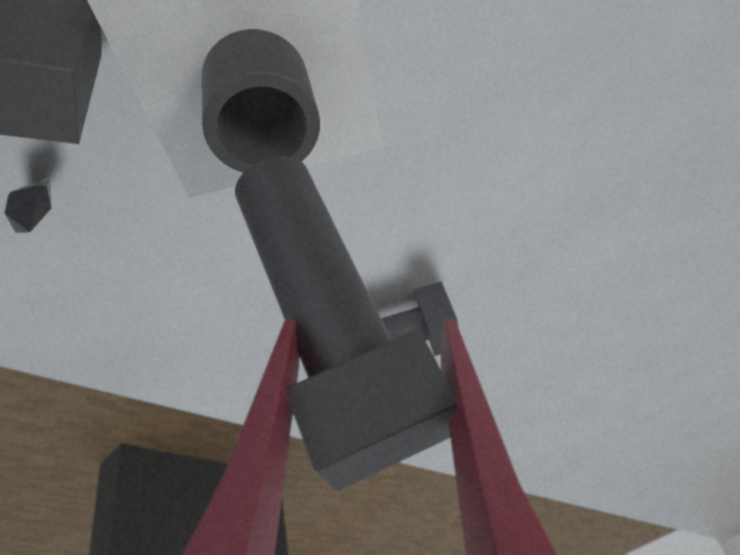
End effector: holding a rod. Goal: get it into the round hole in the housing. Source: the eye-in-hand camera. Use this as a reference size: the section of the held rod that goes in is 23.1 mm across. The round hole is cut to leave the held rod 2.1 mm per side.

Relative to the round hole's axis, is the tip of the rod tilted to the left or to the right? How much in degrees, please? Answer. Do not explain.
Left, 12°

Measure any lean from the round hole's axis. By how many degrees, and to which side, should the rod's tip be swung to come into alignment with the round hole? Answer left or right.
12 degrees, right

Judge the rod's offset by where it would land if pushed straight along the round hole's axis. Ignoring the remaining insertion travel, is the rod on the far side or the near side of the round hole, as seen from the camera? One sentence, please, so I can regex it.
It is on the far side.

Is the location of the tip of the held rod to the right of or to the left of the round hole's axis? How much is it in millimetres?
0 mm

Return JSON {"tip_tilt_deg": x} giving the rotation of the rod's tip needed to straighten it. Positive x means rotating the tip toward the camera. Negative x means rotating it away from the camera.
{"tip_tilt_deg": -13}

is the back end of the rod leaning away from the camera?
yes

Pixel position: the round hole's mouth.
x=262, y=128

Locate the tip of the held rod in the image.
x=272, y=184

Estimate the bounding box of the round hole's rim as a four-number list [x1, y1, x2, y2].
[217, 86, 306, 165]

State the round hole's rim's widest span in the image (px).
90 px

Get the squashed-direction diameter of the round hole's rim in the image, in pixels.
79 px

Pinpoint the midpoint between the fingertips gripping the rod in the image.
x=369, y=339

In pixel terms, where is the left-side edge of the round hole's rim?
x=217, y=133

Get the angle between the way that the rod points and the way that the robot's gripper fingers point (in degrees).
35°

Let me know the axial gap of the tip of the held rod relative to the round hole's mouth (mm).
17 mm

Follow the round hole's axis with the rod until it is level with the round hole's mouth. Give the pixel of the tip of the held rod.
x=267, y=153

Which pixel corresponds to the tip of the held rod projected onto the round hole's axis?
x=267, y=159
